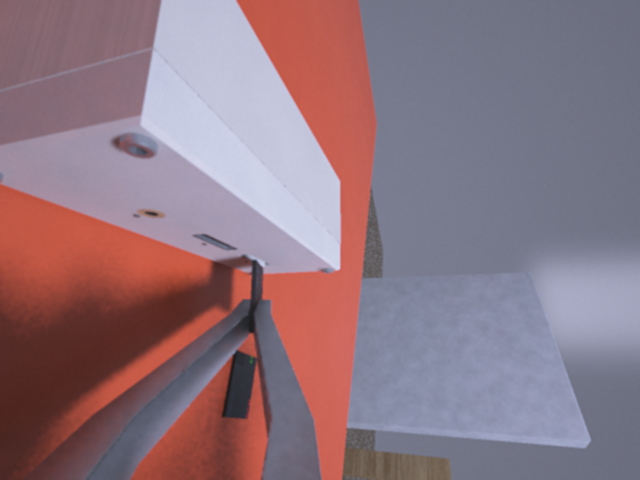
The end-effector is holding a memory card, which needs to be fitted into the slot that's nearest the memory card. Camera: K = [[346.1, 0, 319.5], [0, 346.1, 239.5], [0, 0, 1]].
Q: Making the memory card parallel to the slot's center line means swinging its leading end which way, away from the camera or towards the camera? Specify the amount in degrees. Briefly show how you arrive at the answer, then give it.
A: If it were straight, the memory card would be seen about 79° from end-on
It's seen about 80° from end-on
Its back end leans 80 - 79 = 1° away from the camera, so its leading end points towards the camera
=> 1° away
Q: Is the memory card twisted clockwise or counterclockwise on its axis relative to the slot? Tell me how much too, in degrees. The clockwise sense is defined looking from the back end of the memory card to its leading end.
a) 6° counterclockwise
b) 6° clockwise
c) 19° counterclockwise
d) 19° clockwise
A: d
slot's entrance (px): (257, 260)
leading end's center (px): (258, 264)
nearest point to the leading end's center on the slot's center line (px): (256, 265)
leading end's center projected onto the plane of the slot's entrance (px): (258, 260)
